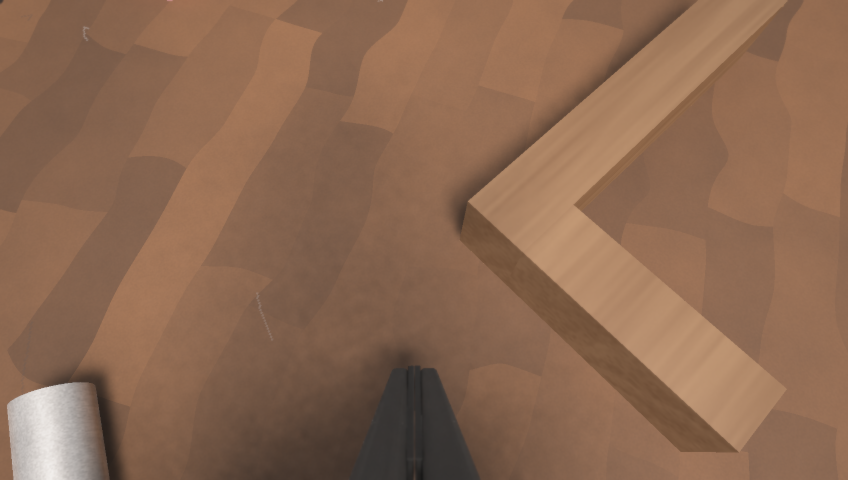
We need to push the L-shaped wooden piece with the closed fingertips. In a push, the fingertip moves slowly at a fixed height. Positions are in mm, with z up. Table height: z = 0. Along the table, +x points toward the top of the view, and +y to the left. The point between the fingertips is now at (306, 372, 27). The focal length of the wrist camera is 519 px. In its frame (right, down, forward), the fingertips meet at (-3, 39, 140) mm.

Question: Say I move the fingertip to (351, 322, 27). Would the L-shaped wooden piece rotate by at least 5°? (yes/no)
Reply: no

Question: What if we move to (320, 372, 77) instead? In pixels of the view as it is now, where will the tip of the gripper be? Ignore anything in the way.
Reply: (414, 276)

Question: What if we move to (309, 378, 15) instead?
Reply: (393, 377)
